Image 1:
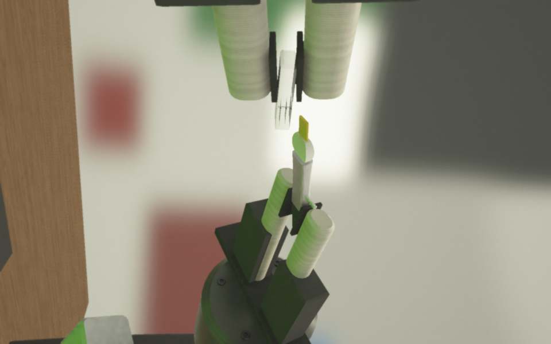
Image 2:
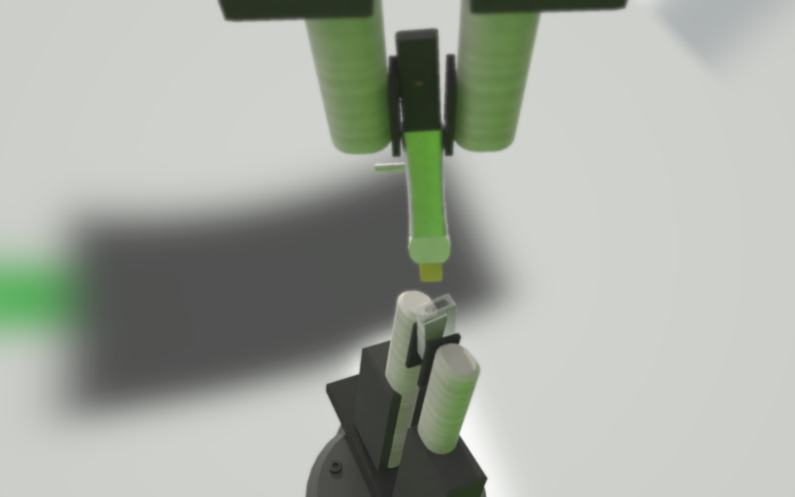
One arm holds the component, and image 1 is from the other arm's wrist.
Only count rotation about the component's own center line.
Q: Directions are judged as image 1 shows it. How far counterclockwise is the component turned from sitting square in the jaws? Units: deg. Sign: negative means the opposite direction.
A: 0.1
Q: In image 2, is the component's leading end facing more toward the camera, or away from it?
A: away
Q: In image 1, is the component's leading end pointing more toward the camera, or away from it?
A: toward
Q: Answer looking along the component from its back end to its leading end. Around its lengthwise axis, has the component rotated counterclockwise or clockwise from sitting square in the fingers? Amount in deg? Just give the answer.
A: clockwise, 0.1°
